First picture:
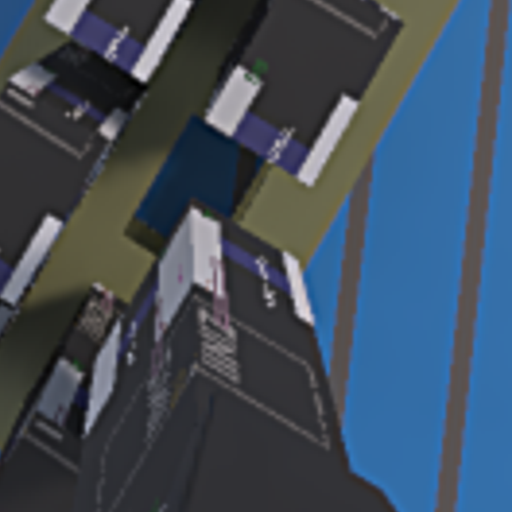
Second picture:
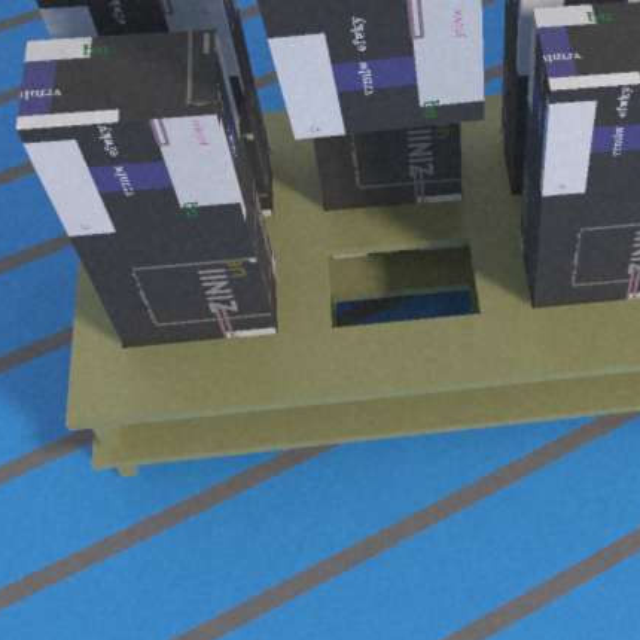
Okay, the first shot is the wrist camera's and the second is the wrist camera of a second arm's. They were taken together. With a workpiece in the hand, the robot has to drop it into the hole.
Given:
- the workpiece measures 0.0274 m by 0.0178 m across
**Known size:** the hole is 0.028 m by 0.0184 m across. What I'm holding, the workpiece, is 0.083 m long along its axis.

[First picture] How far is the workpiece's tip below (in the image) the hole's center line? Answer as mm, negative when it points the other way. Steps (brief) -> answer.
Tip at [196, 309], hole at [196, 200]
Gap along the axis ≈ 54.7 mm
Pushed straight in, it lands at [213, 210]
Its miss has a component of 9.4 px down in the image
Scale that way ≈ 5.3 px/mm
Offset = 9.4 / 5.3 = 1.8 mm
=> 1.8
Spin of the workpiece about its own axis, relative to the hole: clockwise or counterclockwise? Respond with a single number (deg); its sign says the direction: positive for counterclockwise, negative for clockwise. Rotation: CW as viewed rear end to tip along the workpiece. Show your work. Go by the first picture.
Across its tip, its midline runs from [144, 277] to [249, 341]
Matched to the hole, that would run from [144, 277] to [249, 341]
So it's rolled about 0°
=> 0
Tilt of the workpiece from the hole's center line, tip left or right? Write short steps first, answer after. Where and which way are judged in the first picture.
Tip at [196, 309]
20 mm back along its center line: [198, 379]
If it were straight, that would be at [187, 364]
The difference has a component of 11.5 px right
At about 7.81 px/mm, that's 11.5 / 7.81 = 1.5 mm
Its rear end leans asin(1.5 / 20) = 4° that way, so its tip points left
=> Left
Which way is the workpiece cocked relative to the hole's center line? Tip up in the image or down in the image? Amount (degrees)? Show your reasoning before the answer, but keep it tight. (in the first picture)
Tip at [196, 309]
20 mm back along its center line: [198, 379]
If it were straight, that would be at [187, 364]
The difference has a component of 14.4 px down in the image
At about 8.22 px/mm, that's 14.4 / 8.22 = 1.8 mm
Its rear end leans asin(1.8 / 20) = 5° that way, so its tip points up in the image
=> Up, 5°
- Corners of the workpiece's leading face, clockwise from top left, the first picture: [191, 196], [297, 260], [201, 422], [96, 358]
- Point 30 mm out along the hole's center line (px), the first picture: [186, 246]
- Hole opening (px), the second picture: [402, 281]
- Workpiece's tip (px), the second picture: [385, 81]
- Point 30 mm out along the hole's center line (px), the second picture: [392, 175]
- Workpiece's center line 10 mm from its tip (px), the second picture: [378, 33]
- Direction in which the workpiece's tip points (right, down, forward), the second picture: [-0.02, 0.43, 0.90]
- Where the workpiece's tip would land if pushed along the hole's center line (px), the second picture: [404, 297]
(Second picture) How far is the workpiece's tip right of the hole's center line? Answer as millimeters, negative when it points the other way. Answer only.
0.2
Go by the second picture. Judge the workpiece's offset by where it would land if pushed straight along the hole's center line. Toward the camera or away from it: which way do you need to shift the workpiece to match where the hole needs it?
Away
